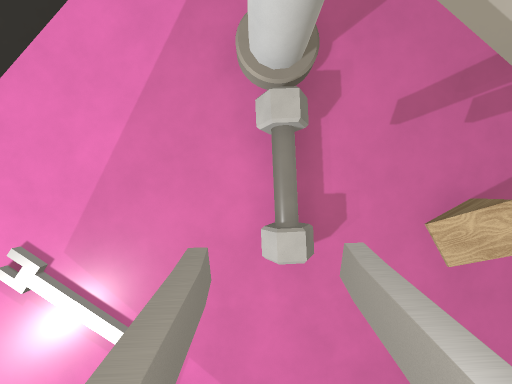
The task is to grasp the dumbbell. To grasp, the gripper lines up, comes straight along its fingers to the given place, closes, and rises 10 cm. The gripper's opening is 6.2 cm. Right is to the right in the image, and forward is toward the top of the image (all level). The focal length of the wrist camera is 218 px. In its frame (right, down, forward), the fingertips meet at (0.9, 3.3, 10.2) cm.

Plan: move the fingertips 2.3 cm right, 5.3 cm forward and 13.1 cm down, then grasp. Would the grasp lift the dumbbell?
Yes
